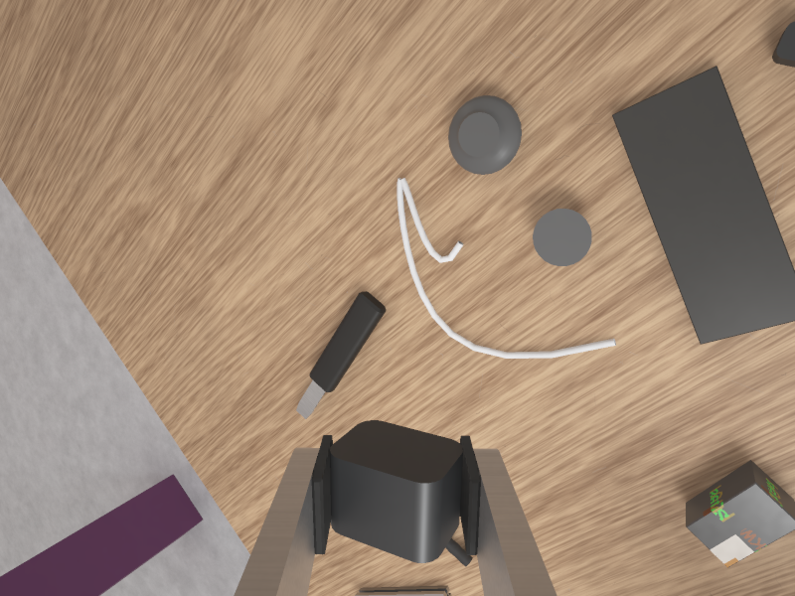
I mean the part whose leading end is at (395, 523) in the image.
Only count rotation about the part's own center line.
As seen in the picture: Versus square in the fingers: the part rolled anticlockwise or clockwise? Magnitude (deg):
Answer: 27° clockwise
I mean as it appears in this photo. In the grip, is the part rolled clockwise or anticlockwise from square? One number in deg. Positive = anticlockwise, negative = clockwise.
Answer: -27
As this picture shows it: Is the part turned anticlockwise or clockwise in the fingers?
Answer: clockwise
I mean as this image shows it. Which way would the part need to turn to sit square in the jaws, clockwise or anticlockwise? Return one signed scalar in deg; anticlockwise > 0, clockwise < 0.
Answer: 27
